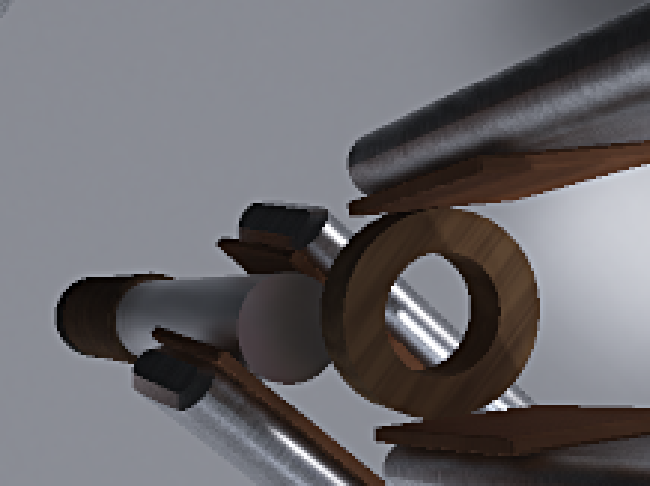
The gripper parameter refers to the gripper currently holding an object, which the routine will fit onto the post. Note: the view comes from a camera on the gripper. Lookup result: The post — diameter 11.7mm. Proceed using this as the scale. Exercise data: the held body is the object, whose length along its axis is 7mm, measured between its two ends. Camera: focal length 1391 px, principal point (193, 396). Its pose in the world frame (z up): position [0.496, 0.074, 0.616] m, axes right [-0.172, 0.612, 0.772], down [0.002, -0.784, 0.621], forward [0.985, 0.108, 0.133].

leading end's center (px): (415, 310)
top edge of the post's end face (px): (292, 272)
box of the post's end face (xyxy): [236, 272, 342, 384]
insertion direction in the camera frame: [-0.25, -0.07, 0.96]
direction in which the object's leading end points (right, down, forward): [-0.26, -0.13, 0.96]
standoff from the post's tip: 4.9 mm
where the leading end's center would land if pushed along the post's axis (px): (396, 310)
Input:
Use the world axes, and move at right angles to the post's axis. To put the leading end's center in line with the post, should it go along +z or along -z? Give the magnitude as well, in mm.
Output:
8.0 mm -z
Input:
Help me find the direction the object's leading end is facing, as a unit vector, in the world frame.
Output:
[0.99, 0.04, -0.15]
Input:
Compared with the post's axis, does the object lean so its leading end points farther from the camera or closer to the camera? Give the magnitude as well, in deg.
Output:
0°
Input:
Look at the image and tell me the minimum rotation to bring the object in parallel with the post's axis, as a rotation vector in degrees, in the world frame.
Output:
[0, -2, -2]
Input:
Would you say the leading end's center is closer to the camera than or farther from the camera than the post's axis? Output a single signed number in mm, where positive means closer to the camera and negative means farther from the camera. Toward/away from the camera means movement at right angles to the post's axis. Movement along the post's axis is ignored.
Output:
-11.9
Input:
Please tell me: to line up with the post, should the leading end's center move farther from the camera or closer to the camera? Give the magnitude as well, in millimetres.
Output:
11.9 mm closer
